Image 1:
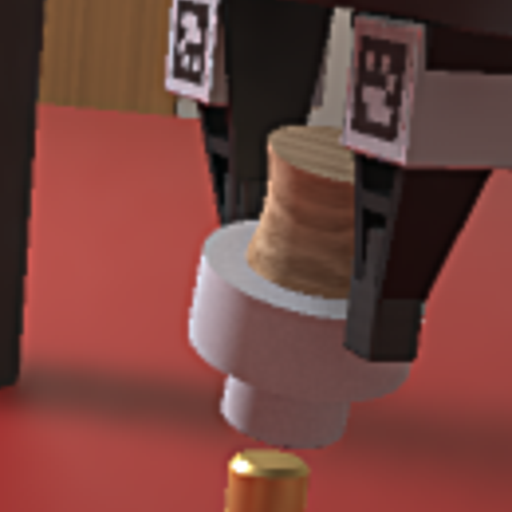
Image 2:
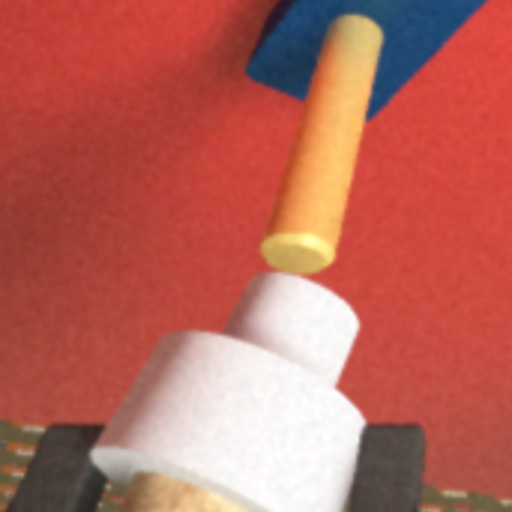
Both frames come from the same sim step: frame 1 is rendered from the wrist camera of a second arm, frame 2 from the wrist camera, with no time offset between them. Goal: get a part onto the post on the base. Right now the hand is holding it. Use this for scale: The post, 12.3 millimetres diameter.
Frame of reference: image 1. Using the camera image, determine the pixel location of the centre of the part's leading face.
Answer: (283, 418)
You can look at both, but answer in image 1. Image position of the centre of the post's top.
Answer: (270, 459)
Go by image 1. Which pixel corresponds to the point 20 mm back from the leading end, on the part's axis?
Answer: (309, 300)
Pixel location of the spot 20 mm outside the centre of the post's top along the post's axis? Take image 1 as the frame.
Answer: (284, 330)
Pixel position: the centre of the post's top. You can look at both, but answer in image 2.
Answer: (295, 259)
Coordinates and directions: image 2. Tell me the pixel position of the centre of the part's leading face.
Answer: (304, 304)
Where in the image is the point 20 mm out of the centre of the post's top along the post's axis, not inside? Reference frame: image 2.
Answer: (256, 407)
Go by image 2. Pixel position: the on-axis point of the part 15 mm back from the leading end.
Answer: (251, 415)
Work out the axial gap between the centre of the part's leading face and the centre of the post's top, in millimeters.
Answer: 5.7
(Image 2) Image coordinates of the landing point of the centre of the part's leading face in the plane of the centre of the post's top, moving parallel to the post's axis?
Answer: (312, 267)
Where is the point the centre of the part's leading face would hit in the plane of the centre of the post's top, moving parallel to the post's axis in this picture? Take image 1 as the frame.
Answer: (279, 454)
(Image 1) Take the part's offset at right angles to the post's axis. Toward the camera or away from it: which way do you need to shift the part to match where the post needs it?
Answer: Toward
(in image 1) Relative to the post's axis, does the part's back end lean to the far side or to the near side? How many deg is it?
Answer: 13.0° to the near side
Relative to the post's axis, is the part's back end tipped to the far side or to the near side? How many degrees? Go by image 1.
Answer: 13.0° to the near side
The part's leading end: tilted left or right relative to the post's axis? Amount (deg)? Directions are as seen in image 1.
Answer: 5.6° left
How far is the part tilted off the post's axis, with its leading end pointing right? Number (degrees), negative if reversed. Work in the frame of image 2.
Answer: 13.7
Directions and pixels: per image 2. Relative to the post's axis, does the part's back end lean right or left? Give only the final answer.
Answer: left
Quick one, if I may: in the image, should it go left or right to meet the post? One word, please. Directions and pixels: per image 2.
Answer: left
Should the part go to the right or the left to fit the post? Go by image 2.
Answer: It should go to the left.
